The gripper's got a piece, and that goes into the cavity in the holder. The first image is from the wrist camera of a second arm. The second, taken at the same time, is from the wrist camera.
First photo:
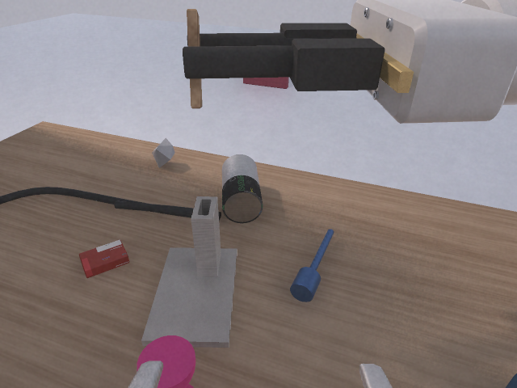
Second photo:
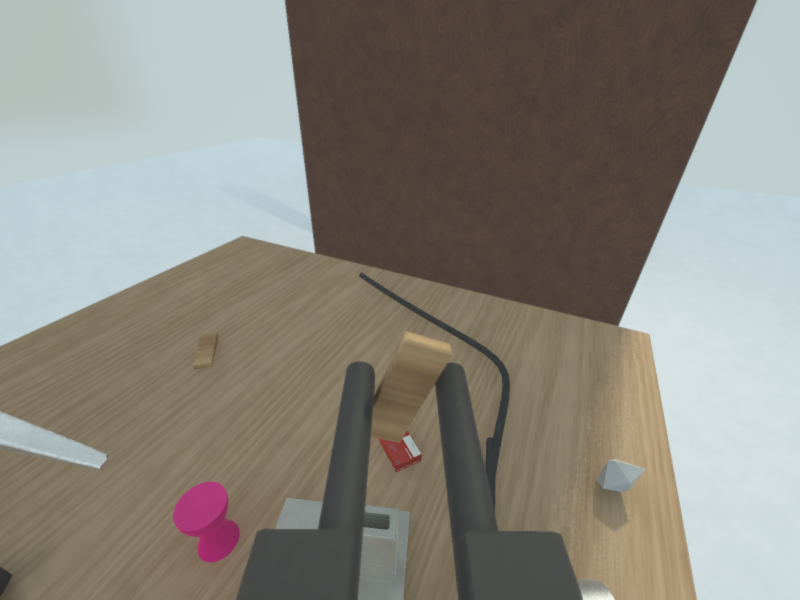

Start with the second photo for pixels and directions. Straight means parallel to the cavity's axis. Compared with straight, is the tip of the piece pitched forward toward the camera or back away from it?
The tip is pitched back away from the camera.
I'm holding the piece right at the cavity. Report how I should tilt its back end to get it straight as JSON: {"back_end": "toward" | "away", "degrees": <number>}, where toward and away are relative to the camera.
{"back_end": "away", "degrees": 3.0}
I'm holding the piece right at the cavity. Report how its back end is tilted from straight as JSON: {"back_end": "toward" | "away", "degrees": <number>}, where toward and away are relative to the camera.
{"back_end": "toward", "degrees": 3.0}
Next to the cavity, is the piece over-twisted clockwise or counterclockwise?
counterclockwise
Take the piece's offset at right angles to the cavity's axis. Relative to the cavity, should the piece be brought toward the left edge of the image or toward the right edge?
It should be brought toward the left edge.
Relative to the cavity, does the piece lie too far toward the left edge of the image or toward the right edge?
It lies too far toward the right edge.
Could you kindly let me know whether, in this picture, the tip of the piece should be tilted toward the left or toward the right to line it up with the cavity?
The tip should be tilted toward the right.
